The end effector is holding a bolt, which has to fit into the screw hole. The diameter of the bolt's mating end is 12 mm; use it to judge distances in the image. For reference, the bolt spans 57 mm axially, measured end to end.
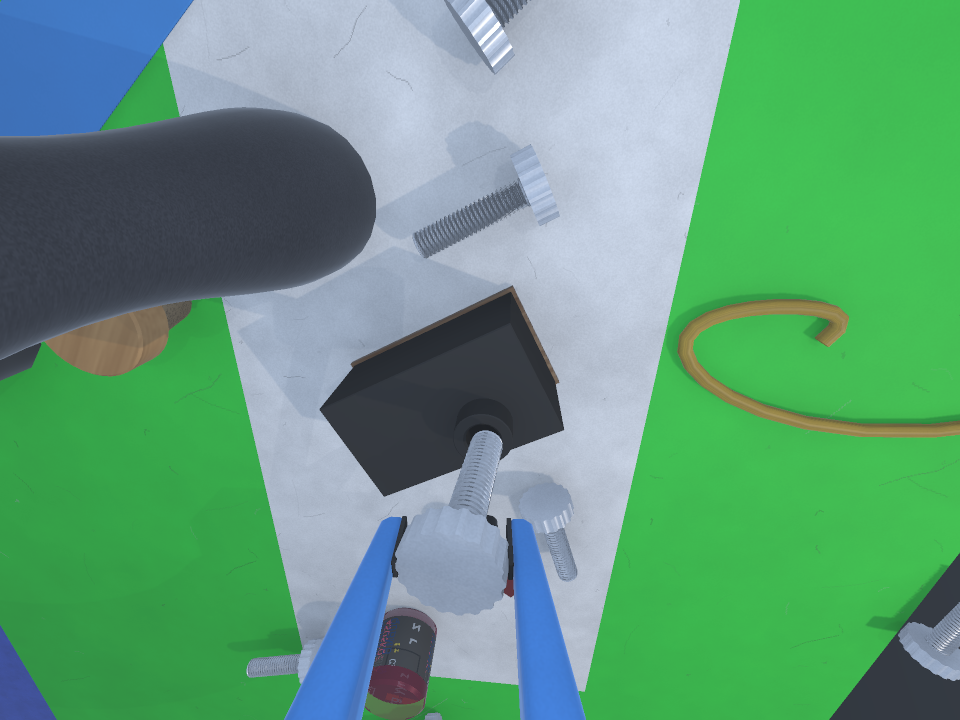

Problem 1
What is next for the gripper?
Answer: Swing the bolt's rear end 6° to the right, pivoting on its tip. Move the bolt 1.8 mm to the left and 2.6 mm away from the viewer. Then guide it straight in.

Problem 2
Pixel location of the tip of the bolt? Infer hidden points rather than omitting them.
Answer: [487, 443]

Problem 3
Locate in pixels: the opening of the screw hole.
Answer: [482, 440]

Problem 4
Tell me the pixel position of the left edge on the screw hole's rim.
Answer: [465, 438]

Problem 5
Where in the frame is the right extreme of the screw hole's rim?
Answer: [499, 442]

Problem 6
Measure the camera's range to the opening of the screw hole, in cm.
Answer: 16.5 cm

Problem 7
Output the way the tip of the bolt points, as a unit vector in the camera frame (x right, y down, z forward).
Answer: [0.18, -0.40, 0.90]

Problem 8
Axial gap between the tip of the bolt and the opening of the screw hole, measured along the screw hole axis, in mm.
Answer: 5.2 mm

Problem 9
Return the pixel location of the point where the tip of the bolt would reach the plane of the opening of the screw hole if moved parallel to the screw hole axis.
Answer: [488, 435]
